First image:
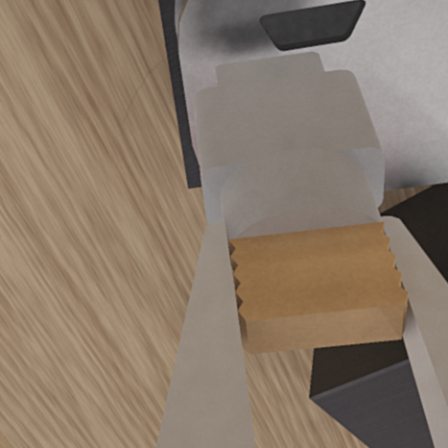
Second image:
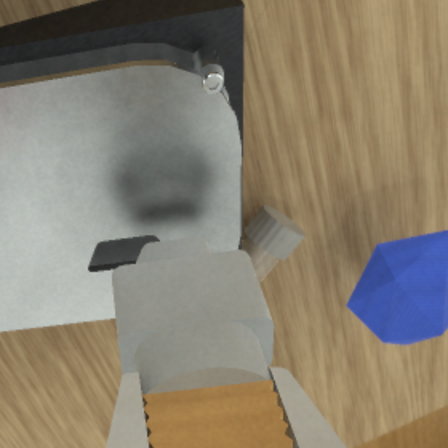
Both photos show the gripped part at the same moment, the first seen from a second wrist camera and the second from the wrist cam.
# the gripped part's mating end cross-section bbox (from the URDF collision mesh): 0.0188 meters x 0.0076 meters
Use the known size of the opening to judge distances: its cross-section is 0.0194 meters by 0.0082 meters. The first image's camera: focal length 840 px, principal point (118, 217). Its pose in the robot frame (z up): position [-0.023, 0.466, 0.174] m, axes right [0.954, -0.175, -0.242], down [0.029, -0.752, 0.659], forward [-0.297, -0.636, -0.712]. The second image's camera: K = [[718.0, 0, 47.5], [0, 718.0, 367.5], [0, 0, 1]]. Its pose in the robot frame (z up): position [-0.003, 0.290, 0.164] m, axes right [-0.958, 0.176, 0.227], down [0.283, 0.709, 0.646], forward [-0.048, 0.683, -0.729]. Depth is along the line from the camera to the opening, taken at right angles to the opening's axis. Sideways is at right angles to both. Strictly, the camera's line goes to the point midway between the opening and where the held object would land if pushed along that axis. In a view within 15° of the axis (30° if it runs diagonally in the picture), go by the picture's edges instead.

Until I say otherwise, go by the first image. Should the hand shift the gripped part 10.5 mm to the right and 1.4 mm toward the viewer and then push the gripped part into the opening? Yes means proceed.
Yes. It's already straight, so go ahead.
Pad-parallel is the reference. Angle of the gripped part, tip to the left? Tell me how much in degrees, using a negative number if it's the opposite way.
0
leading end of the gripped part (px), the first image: (266, 74)
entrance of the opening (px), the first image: (312, 27)
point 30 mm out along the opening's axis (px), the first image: (348, 116)
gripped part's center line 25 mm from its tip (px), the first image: (286, 159)
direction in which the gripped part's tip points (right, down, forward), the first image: [0.01, -0.67, 0.74]
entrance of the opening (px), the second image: (127, 253)
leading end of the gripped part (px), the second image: (174, 253)
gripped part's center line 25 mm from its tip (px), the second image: (190, 326)
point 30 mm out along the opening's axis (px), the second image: (136, 340)
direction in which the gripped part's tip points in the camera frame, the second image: [0.01, -0.67, 0.74]
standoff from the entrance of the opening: 7.8 mm
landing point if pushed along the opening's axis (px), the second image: (170, 233)
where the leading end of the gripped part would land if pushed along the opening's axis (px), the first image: (260, 53)
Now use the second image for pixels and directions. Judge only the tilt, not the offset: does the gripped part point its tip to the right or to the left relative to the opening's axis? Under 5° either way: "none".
none
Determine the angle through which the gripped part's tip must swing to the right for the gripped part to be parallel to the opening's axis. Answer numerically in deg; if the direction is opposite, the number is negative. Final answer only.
1
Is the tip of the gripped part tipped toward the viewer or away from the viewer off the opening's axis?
away
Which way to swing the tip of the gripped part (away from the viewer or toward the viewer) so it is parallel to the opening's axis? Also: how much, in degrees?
2° toward
